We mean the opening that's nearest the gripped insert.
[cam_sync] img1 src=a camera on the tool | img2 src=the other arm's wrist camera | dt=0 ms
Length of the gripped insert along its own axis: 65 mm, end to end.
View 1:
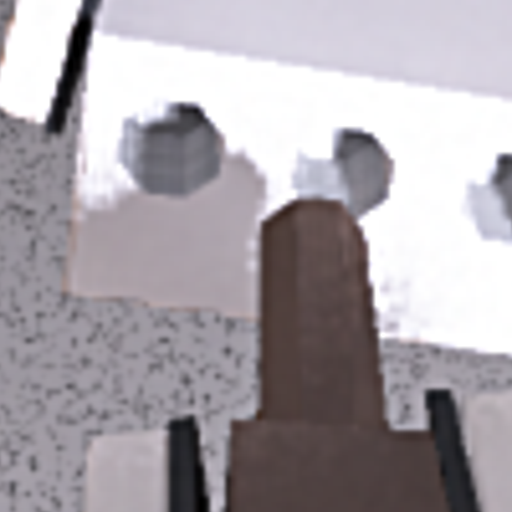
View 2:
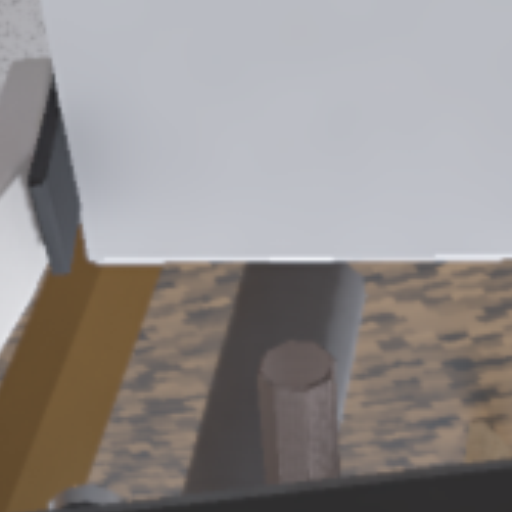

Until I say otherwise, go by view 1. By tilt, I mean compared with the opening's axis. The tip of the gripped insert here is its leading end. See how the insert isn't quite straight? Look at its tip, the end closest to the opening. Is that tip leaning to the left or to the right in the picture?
Right
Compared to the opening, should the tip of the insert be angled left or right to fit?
Left.
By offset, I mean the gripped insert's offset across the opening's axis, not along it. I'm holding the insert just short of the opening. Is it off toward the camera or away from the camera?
It's off toward the camera.
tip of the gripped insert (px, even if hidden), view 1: x=311, y=243
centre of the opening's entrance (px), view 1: x=344, y=174
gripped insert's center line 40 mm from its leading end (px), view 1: x=324, y=470
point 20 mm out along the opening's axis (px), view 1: x=358, y=258
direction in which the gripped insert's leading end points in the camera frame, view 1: [-0.09, -0.50, 0.86]
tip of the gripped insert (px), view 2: x=296, y=363
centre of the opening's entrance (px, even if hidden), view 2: x=323, y=217
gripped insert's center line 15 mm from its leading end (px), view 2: x=301, y=448
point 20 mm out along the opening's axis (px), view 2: x=333, y=343
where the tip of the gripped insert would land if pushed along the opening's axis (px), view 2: x=282, y=224
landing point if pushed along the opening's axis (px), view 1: x=300, y=152
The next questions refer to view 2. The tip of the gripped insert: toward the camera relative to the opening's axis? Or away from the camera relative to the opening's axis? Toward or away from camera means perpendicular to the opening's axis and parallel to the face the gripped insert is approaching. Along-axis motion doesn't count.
toward
